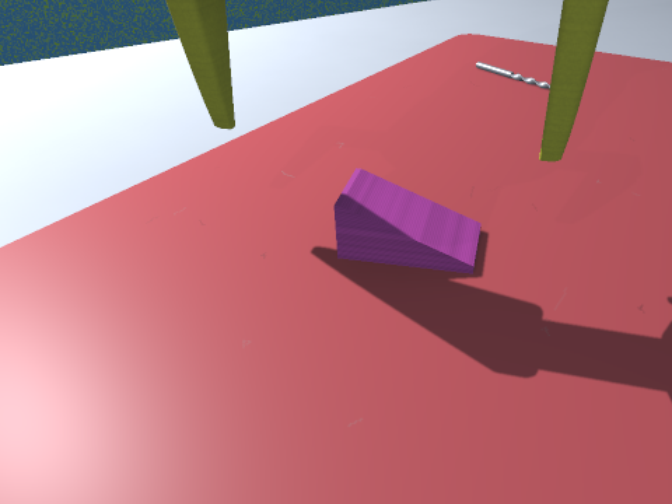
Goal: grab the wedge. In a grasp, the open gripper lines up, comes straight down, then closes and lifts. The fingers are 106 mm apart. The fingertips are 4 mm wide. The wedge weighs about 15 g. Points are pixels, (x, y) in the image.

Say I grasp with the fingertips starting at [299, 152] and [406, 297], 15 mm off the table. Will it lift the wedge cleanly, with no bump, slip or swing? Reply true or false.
false
